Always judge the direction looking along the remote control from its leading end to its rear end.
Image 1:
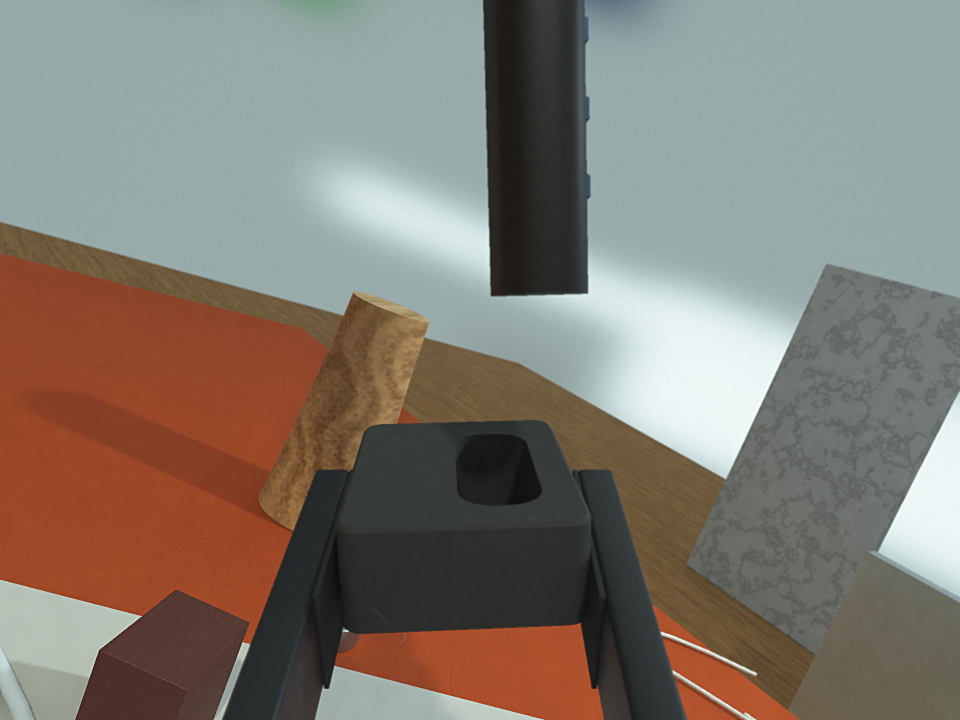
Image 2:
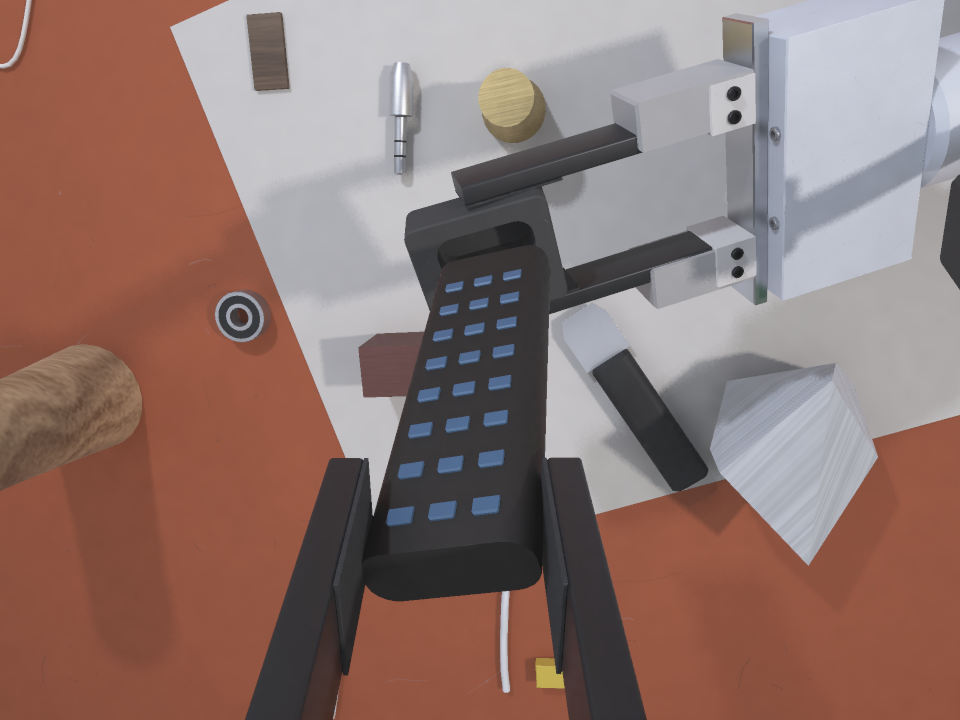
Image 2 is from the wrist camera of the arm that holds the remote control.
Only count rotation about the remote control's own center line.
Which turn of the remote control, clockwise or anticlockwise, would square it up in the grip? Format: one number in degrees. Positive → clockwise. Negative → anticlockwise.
-17
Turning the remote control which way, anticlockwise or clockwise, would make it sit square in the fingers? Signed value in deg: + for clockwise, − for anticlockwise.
-17
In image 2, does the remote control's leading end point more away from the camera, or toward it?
Away
